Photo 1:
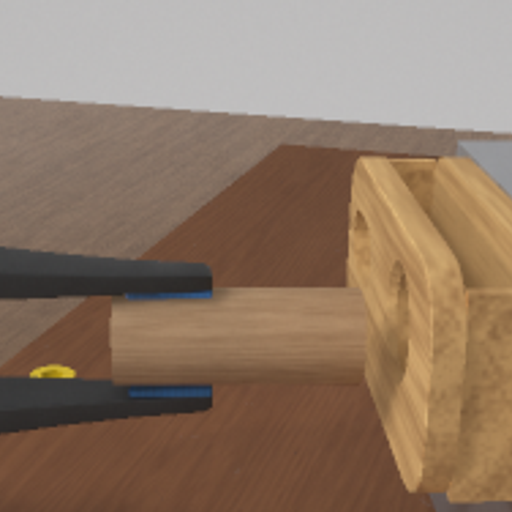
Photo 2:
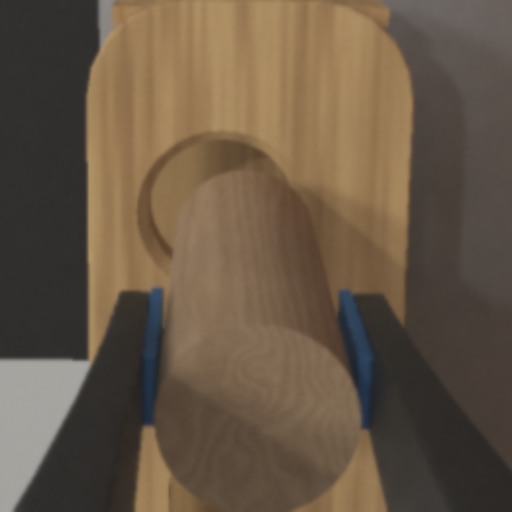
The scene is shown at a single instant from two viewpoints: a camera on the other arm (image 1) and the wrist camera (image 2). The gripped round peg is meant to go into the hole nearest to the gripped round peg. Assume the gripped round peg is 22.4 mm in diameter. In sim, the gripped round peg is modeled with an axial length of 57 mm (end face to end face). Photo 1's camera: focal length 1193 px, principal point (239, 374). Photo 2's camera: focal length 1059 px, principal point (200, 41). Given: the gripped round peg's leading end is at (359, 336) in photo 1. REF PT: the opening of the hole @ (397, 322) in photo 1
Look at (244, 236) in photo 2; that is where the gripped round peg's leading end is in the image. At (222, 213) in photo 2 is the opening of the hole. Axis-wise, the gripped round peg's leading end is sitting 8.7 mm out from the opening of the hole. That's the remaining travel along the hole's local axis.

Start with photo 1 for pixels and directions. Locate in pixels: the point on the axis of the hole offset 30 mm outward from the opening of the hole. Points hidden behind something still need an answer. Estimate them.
(269, 324)

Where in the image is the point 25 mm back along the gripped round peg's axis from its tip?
(252, 336)

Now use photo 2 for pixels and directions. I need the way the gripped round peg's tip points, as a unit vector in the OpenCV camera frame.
[0.02, -0.17, 0.99]

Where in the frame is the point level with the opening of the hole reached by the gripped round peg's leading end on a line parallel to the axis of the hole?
(242, 219)

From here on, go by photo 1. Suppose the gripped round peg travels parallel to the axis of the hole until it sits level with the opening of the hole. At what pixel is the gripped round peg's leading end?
(395, 335)

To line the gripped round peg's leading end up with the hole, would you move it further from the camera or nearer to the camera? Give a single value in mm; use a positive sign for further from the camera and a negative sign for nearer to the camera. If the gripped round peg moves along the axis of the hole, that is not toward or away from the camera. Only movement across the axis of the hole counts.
-2.2

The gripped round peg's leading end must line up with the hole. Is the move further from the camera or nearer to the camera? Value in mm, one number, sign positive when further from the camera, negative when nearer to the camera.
-2.2

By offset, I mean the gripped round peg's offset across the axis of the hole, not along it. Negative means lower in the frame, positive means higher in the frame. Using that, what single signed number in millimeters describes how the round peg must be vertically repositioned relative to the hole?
+3.0 mm

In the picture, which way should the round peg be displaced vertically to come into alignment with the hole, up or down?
Up

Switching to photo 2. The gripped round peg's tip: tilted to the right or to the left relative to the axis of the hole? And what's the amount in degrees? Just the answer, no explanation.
1 degree right
